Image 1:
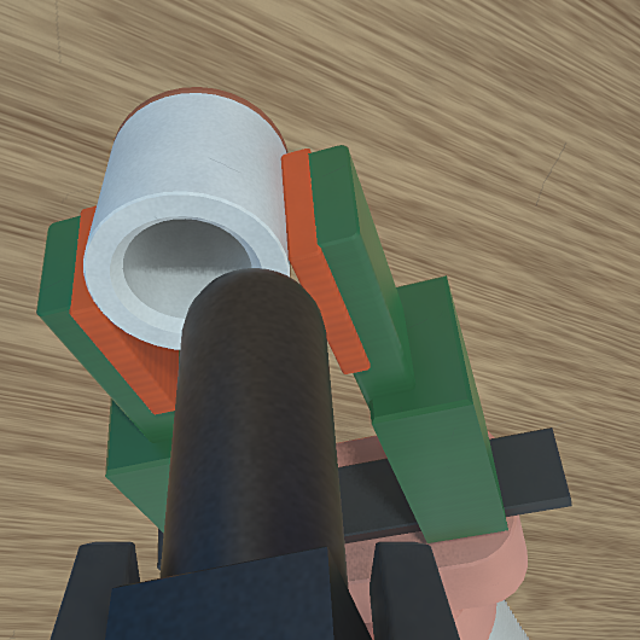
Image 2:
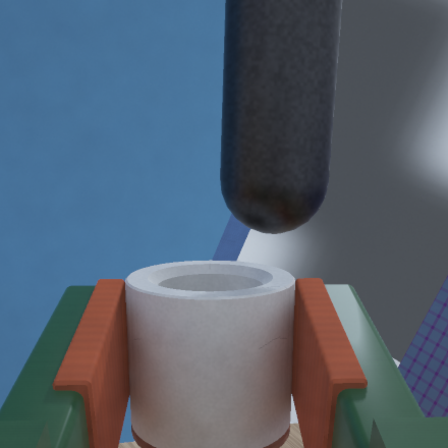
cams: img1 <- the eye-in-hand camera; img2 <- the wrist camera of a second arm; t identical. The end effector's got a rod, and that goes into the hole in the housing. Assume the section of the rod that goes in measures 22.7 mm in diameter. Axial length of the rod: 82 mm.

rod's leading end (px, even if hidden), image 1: (254,294)
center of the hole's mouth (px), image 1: (186,278)
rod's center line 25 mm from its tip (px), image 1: (253,405)
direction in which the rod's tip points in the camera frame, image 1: [0.00, -0.66, 0.75]
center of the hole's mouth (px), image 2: (210,276)
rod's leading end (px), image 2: (271,232)
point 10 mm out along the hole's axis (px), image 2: (210,230)
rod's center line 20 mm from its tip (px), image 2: (276,135)
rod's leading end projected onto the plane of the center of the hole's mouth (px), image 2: (270,275)
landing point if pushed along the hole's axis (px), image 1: (255,258)
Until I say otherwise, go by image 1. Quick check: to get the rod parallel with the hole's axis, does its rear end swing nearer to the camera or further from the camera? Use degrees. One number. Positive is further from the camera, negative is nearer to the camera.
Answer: +1.3
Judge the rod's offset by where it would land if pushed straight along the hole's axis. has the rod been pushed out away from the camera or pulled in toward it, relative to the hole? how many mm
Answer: pulled in toward the camera, 5.8 mm
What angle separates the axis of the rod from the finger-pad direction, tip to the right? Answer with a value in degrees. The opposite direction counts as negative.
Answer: 0.0
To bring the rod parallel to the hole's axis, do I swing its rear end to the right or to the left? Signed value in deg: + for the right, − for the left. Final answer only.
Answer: -1.4
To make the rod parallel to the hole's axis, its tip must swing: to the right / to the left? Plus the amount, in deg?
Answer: 1.4 deg right
